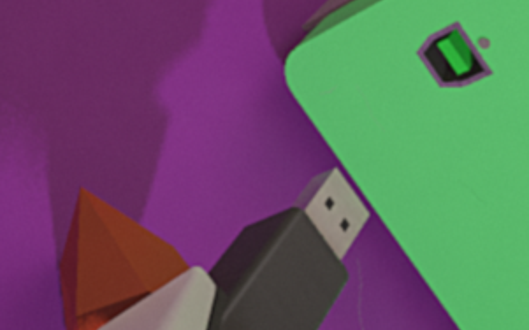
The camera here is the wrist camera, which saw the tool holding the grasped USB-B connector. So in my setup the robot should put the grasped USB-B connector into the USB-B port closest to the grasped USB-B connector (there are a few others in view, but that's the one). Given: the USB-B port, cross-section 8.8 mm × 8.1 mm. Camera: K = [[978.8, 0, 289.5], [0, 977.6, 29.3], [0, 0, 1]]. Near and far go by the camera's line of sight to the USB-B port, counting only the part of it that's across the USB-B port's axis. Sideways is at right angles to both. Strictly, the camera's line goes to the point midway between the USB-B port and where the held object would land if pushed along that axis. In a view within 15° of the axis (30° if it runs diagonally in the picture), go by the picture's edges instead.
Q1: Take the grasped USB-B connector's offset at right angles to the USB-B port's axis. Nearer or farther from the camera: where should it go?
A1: nearer

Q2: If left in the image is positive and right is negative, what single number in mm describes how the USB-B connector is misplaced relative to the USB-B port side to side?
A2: +2.8 mm
